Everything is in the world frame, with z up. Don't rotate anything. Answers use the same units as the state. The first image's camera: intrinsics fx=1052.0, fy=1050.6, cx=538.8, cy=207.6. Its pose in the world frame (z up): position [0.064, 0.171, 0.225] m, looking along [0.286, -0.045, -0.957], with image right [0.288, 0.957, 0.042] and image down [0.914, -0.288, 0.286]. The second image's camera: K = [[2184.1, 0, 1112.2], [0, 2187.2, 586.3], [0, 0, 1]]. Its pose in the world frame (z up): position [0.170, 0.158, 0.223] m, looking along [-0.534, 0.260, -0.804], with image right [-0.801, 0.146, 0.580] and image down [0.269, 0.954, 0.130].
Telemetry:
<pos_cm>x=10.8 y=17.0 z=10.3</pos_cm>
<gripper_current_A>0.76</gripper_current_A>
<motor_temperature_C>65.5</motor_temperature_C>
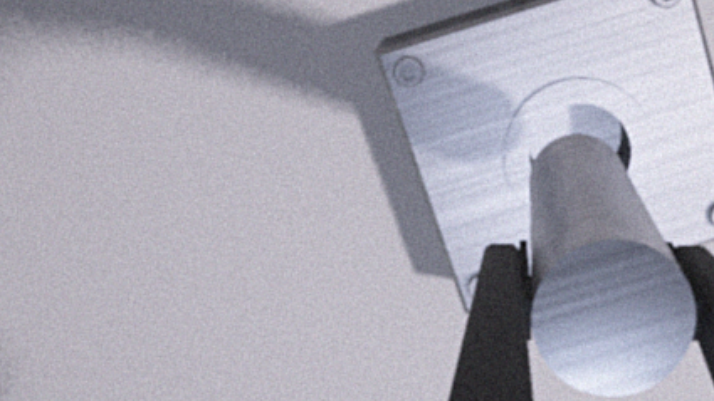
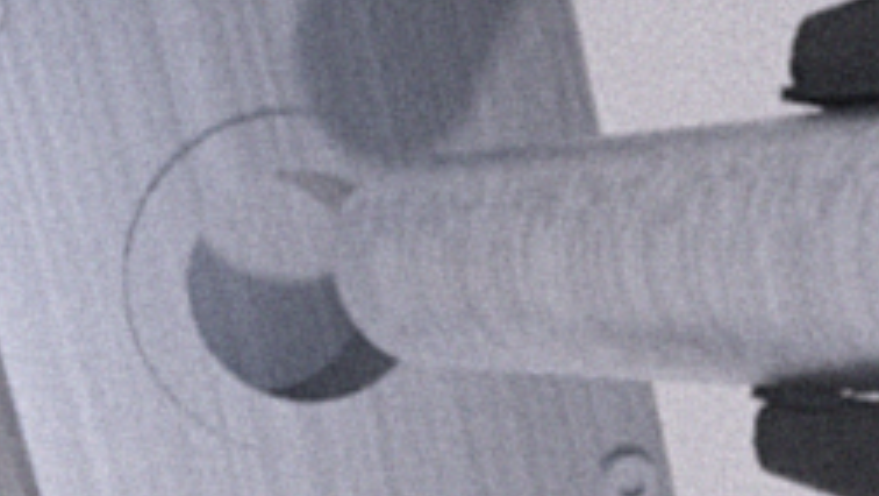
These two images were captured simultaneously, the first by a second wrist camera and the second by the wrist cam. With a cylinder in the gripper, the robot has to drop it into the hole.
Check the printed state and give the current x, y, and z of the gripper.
x=10.8 y=17.0 z=10.3

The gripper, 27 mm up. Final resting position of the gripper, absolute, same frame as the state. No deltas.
x=10.8 y=17.0 z=13.0
